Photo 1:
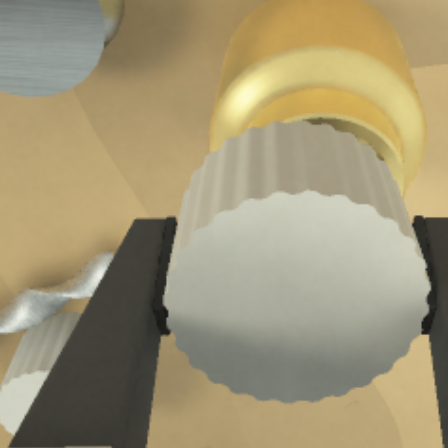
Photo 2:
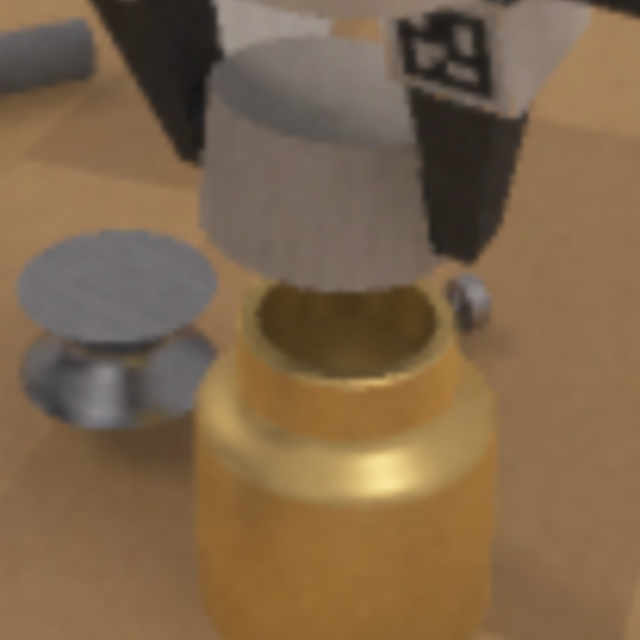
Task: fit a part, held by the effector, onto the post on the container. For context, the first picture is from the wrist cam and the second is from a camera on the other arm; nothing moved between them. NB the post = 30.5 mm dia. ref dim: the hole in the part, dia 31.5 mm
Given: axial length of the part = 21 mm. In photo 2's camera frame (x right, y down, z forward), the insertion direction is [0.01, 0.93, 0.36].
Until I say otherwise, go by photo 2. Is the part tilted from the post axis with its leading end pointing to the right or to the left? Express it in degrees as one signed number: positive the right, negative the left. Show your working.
Leading end at (325, 224)
20 mm back along its center line: (339, 93)
If it were straight, that would be at (327, 96)
The difference has a component of 12.7 px to the right
At about 7.44 px/mm, that's 12.7 / 7.44 = 1.7 mm
Its tail end leans asin(1.7 / 20) = 5° that way, so its leading end points to the left
Answer: -5
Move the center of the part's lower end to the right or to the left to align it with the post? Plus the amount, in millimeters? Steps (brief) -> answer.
Leading end at (325, 224), post at (346, 315)
Gap along the axis ≈ 11.6 mm
Pushed straight on, it lands at (325, 296)
Its miss has a component of 21.4 px to the left
Scale that way ≈ 7.2 px/mm
Offset = 21.4 / 7.2 = 3.0 mm
Answer: Right, 3.0 mm
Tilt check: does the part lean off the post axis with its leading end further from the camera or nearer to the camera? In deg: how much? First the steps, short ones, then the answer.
If it were straight, the part would be seen about 58° from end-on
It's seen about 62° from end-on
Its tail end leans 62 - 58 = 4° further from the camera, so its leading end points nearer to the camera
Answer: Nearer, 4°
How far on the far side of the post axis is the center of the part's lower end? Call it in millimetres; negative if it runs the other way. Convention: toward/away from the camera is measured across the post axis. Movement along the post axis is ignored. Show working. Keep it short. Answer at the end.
Photo 2: leading end at (325, 224), post at (346, 315)
Photo 1: leading end at (292, 220), post at (320, 189)
Let g be the gap along the axis, d the offset away from photo 2's camera, and s the offset to the right in photo 2
s ≈ -3.0 mm
In photo 2 it looks 12.1 mm out along the axis: 0.83 g + 0.56 d = 12.1
In photo 1 it looks 4.7 mm out along the axis: 0.58 g - 0.71 d - 0.4 s = 4.7
Solving: g = 11.5 mm, d = 4.5 mm
Answer: 4.5
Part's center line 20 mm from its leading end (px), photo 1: (298, 302)
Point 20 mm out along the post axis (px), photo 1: (325, 266)
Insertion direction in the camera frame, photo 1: [-0.02, -0.51, 0.86]
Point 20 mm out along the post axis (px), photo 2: (348, 189)
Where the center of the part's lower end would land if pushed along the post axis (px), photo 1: (292, 179)
